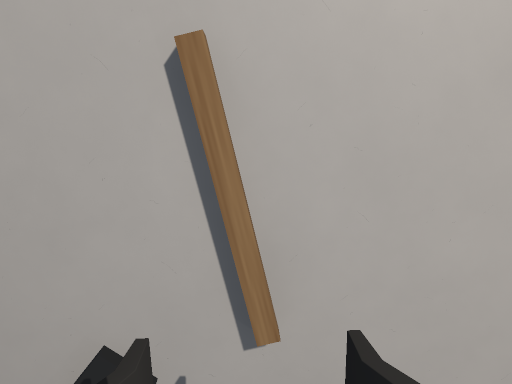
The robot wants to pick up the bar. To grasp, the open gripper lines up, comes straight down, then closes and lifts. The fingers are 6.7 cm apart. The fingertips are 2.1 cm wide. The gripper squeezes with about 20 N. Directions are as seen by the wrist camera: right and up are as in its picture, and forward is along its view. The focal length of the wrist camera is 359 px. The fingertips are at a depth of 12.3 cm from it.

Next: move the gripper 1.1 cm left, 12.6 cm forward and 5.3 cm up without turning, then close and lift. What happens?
It's held firmly, and lifts cleanly.

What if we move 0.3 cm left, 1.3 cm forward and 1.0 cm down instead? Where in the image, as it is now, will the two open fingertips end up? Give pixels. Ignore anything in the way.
(154, 375) and (330, 367)

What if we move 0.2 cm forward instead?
(153, 362) and (344, 354)

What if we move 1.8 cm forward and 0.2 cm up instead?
(165, 337) and (334, 331)

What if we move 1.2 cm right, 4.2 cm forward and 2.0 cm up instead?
(205, 277) and (350, 272)

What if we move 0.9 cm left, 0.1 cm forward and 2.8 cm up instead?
(126, 281) and (319, 275)

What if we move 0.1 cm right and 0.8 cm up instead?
(154, 340) and (348, 333)

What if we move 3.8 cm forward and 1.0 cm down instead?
(176, 347) and (324, 341)
